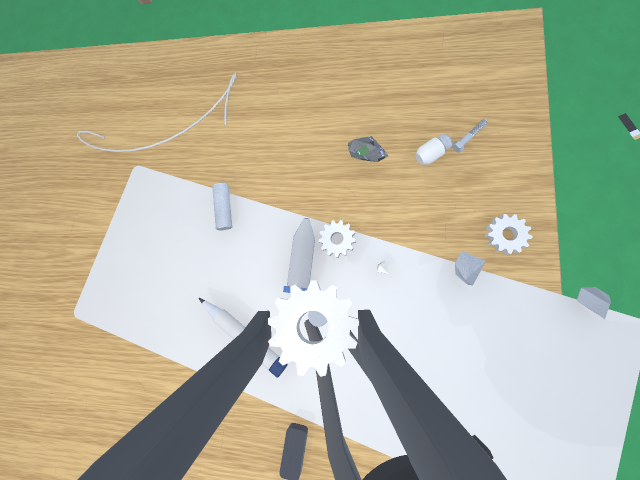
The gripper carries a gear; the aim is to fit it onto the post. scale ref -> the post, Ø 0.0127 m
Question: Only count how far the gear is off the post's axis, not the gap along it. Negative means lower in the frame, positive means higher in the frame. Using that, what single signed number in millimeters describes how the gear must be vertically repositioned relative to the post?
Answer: +3 mm

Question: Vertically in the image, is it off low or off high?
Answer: Low

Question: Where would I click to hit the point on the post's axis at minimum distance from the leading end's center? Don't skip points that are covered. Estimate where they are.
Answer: [315, 319]

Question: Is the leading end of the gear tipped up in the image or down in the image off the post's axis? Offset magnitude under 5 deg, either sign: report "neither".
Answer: neither

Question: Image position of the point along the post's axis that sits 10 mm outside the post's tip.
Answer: [317, 317]

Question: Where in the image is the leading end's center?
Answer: [314, 325]

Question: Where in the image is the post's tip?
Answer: [318, 315]

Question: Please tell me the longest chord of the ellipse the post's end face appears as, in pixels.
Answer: 22 px

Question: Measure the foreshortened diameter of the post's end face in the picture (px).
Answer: 21 px

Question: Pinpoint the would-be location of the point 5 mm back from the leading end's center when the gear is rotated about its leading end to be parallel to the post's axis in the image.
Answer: [313, 326]

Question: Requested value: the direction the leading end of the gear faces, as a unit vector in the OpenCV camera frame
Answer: [0.06, 0.21, 0.98]

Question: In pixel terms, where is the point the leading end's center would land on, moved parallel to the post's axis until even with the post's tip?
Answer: [317, 321]
